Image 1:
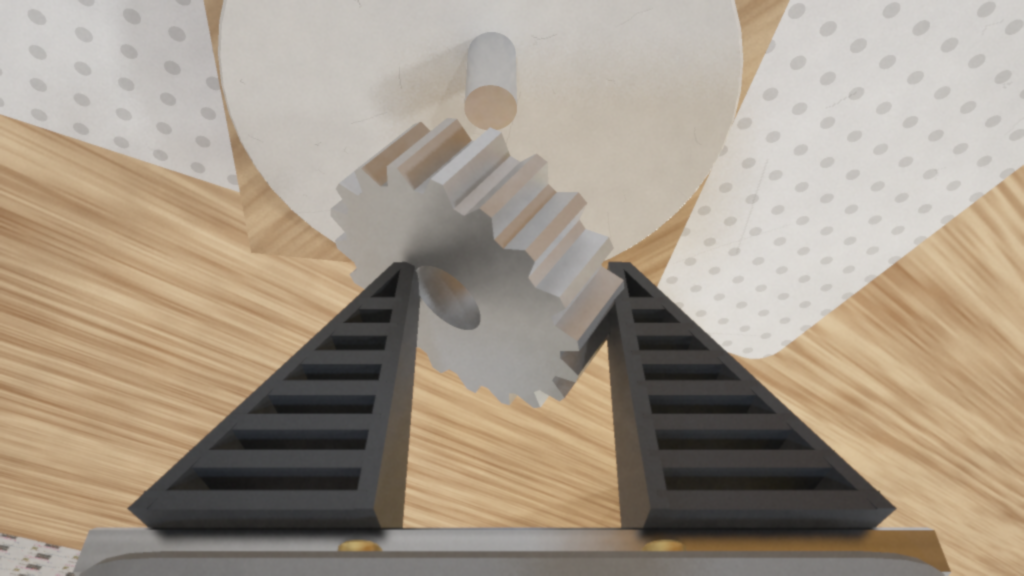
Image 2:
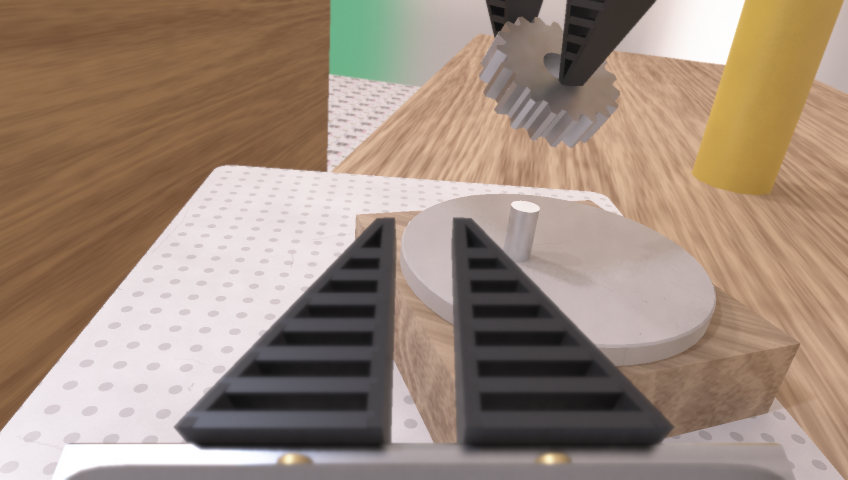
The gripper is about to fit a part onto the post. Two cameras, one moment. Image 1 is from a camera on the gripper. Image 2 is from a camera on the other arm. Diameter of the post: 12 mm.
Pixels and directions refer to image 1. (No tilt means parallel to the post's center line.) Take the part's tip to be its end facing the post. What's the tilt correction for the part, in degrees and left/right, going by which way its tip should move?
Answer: 34.3° left

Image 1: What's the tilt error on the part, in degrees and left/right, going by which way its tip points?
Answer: 34.3° right

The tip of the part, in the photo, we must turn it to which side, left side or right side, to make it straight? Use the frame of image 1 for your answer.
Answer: left

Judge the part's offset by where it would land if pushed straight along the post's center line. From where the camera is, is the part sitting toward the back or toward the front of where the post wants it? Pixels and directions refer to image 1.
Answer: front

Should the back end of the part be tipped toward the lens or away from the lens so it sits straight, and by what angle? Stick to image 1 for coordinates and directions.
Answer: Toward the lens, 2.2°

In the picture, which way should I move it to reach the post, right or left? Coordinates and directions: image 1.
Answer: left
